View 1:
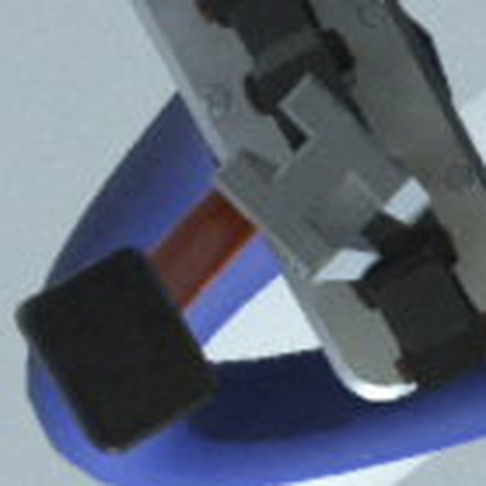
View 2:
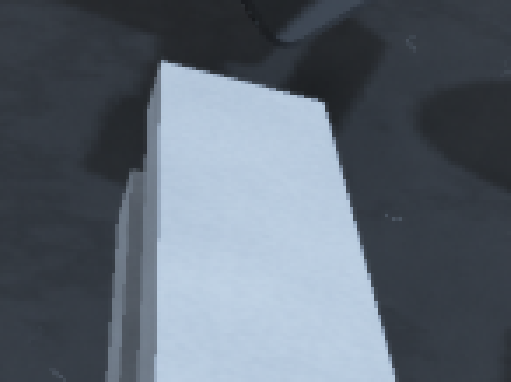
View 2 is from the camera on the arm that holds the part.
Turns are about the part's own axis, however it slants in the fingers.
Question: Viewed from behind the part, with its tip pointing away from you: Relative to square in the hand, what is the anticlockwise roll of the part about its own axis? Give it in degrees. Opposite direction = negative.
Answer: -17
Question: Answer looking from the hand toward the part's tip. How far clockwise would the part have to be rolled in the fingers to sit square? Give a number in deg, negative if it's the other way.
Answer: -17
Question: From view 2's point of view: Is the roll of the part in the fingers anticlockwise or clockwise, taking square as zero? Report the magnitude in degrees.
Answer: clockwise, 17°
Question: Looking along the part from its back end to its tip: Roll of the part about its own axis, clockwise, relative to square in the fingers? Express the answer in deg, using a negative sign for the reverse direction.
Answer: 17
